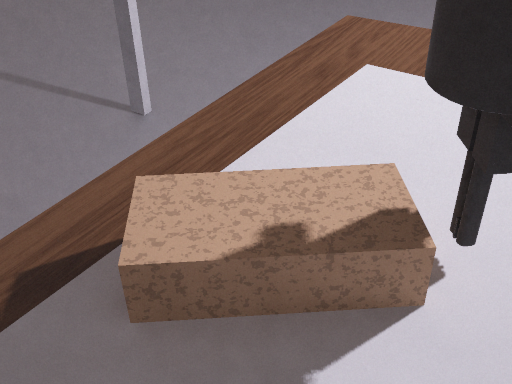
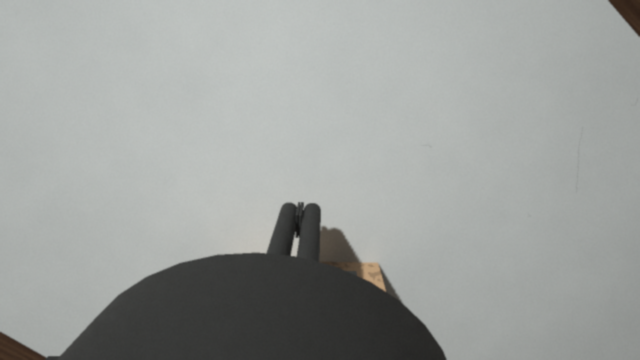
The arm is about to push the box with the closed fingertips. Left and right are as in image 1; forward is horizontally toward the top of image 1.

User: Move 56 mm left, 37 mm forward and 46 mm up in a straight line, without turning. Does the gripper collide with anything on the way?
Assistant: Yes.
